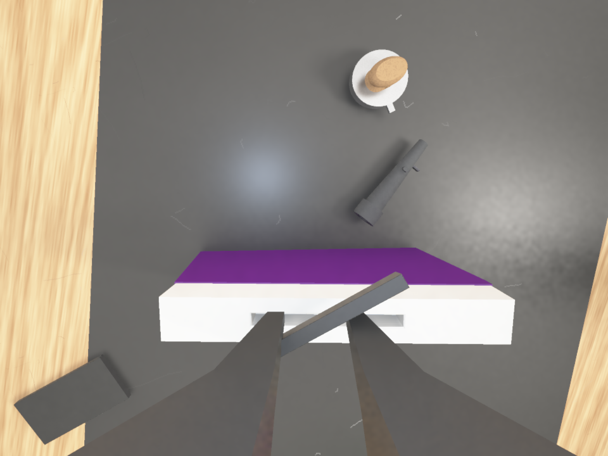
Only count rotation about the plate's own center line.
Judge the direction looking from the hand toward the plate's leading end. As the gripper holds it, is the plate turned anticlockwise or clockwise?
anticlockwise
